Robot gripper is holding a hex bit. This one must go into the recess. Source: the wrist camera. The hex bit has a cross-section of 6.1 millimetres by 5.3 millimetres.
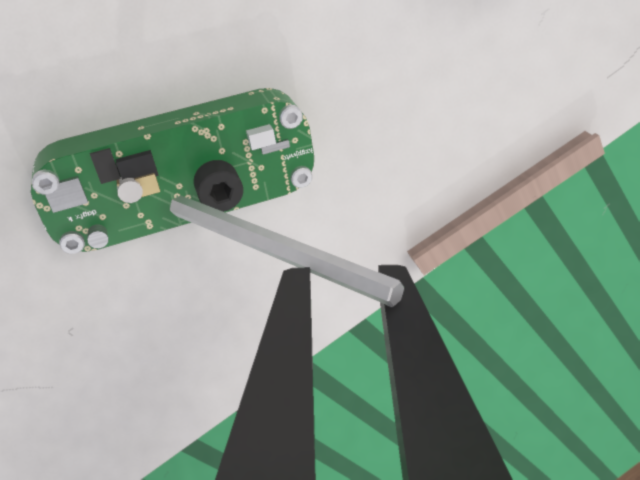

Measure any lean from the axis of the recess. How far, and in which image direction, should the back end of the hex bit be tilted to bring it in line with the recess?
31° to the left
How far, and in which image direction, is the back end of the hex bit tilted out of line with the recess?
31° to the right
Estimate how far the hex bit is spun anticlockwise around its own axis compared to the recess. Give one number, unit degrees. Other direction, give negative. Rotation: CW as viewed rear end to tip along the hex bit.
-4
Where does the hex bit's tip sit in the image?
[177, 205]
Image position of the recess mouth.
[221, 192]
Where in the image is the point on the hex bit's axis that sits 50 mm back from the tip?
[305, 257]
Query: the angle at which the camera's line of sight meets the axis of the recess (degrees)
29°
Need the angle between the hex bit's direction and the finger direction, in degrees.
49°
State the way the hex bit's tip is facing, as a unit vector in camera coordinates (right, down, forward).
[-0.75, -0.28, 0.60]
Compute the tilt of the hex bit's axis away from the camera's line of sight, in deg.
40°
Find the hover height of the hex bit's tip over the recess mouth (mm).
1.5 mm
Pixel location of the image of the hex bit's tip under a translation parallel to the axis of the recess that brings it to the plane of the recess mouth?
[176, 202]
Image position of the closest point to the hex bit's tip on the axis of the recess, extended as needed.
[222, 195]
